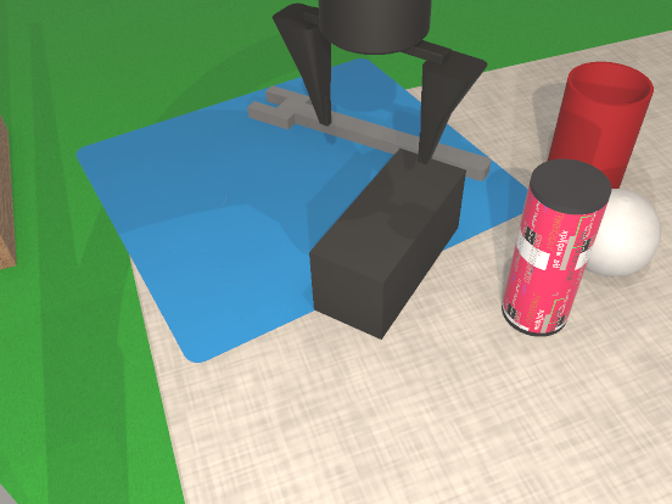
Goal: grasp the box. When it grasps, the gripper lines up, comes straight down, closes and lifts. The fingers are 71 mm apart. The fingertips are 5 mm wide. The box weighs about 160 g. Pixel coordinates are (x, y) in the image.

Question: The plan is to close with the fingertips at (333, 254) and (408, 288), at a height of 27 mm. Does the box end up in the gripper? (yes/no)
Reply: yes
